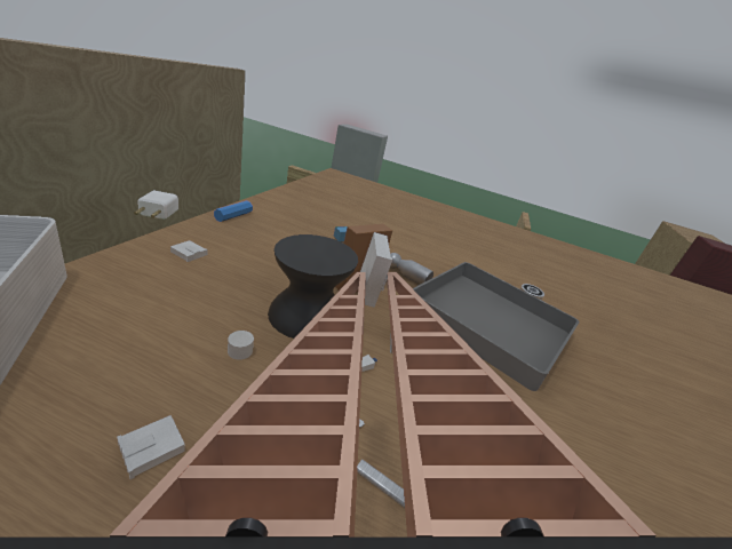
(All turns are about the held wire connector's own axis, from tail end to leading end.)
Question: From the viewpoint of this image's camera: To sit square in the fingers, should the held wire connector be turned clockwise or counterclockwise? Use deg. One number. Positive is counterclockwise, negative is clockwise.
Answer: 18
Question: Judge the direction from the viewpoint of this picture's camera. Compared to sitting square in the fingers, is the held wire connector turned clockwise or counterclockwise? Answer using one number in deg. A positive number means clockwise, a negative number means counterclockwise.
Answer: 18
